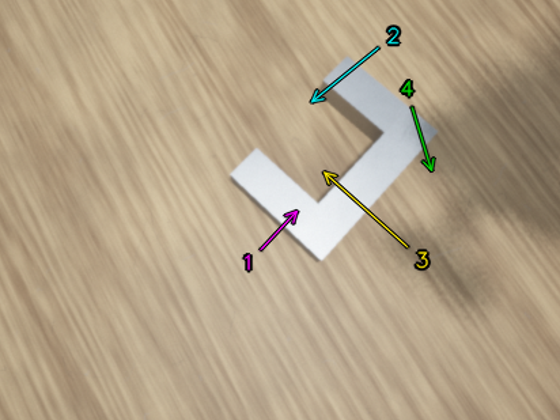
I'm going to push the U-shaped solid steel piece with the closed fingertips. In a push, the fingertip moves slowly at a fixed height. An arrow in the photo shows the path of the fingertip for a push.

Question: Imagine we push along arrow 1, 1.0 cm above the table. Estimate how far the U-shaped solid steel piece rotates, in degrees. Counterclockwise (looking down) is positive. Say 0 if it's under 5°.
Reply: 0
